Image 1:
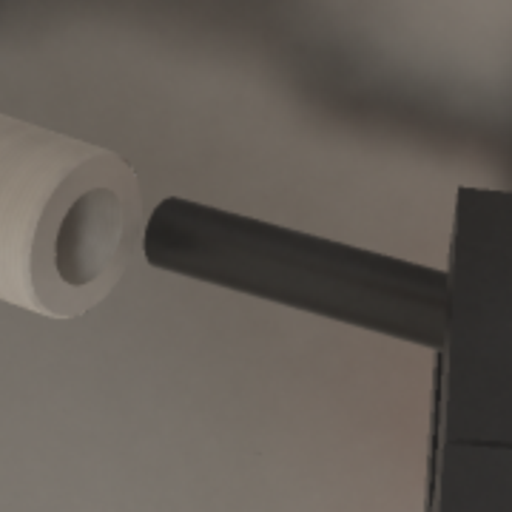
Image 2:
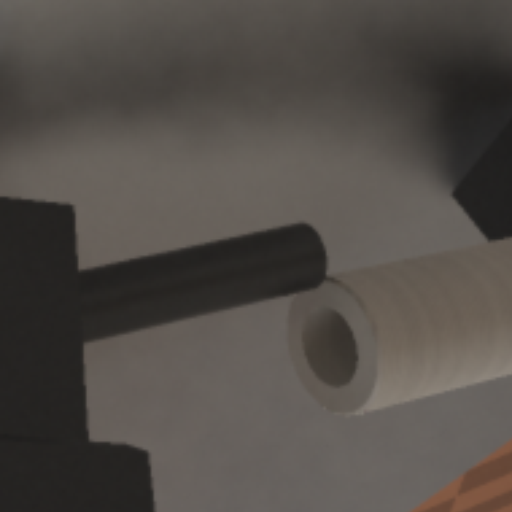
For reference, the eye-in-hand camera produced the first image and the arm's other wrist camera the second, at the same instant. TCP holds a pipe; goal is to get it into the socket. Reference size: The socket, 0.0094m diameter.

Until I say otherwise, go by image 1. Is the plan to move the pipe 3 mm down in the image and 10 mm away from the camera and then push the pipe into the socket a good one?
No. That move goes the wrong way. Tilt the pipe's rear end 3 deg down in the image and 3 deg away from the camera, pivoting on its tip. Shift the pipe 3 mm down in the image and 10 mm towards the camera. Then guide it straight in.
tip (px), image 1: (167, 232)
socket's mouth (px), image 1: (90, 236)
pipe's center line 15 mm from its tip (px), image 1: (299, 270)
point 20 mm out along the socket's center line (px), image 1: (289, 306)
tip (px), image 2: (305, 256)
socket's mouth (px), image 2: (328, 346)
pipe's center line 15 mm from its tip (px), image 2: (185, 283)
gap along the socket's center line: 1 mm
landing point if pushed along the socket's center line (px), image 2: (315, 254)
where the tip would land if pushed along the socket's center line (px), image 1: (156, 229)
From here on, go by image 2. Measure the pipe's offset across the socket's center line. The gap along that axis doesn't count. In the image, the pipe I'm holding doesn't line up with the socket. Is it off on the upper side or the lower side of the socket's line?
upper
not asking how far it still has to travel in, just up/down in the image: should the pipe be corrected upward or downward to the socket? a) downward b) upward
a
